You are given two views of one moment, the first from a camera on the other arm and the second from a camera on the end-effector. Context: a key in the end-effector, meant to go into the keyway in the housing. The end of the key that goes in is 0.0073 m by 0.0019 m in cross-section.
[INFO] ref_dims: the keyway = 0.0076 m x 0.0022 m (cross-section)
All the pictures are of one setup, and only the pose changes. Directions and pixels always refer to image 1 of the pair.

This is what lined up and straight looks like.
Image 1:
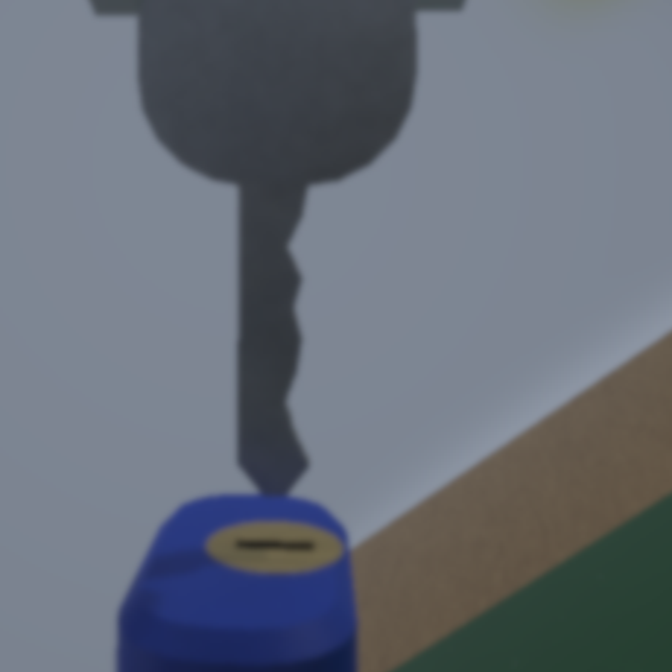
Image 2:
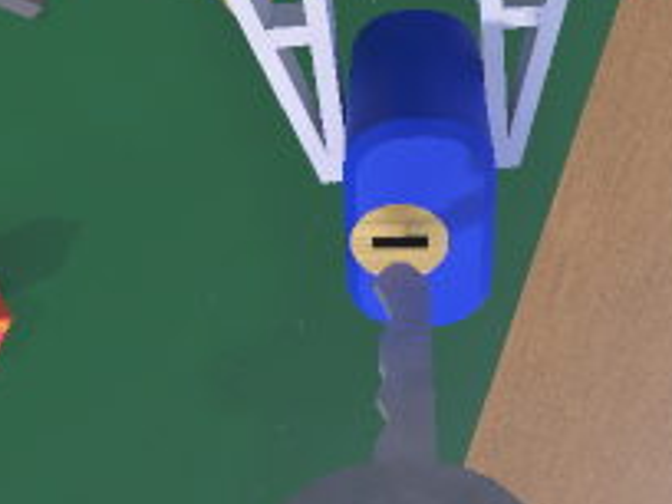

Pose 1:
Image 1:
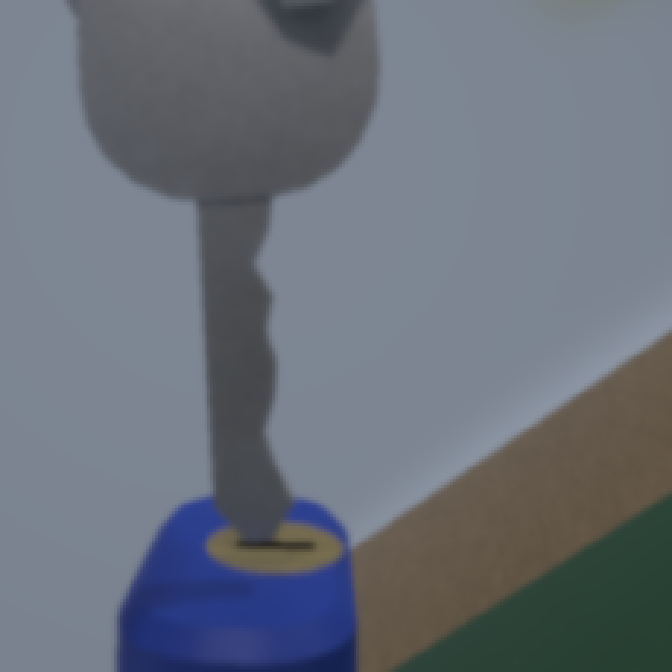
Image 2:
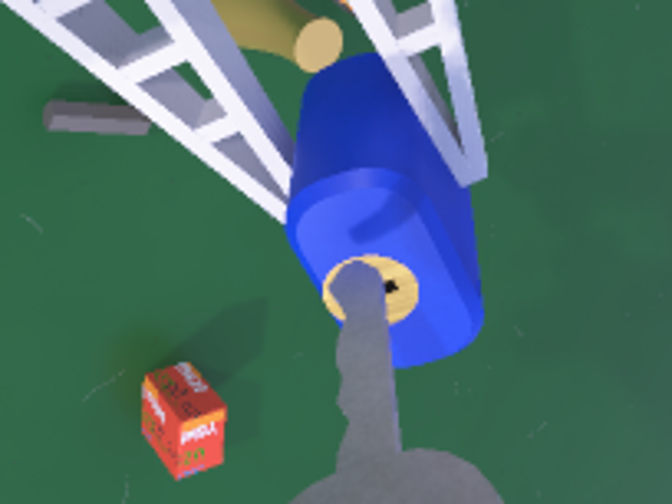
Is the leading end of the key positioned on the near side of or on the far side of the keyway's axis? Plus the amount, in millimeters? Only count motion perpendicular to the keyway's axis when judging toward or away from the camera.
near side, 8.1 mm

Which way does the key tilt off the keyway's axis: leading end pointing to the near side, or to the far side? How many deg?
near side, 2.5°

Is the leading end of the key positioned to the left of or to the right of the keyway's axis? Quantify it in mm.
left, 1.5 mm

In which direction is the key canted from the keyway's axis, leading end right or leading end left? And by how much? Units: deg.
right, 4.1°
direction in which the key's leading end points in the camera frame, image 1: [0.07, 0.99, -0.11]

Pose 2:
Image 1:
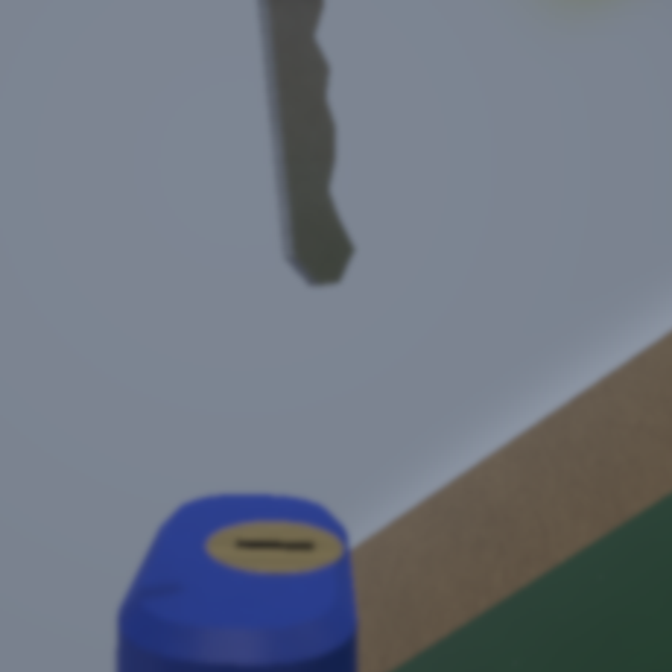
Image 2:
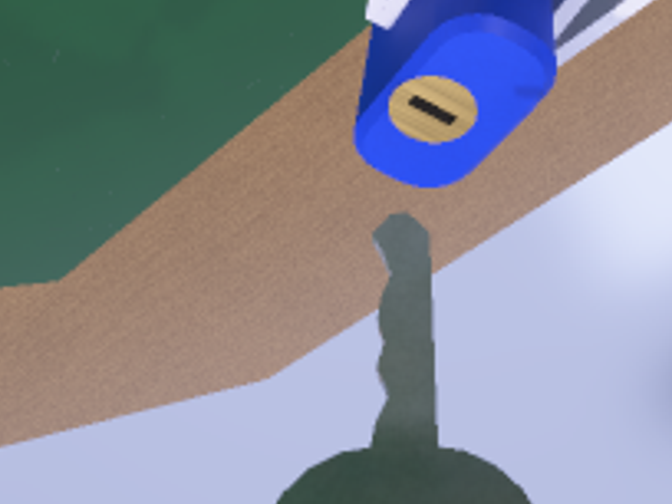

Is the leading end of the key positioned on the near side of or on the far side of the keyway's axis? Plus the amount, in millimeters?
near side, 2.4 mm

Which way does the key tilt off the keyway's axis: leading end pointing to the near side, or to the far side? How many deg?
0.0°

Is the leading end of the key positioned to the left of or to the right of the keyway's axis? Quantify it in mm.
right, 4.7 mm

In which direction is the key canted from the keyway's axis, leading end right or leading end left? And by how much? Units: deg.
right, 5.9°
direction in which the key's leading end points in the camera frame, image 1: [0.10, 0.99, -0.07]
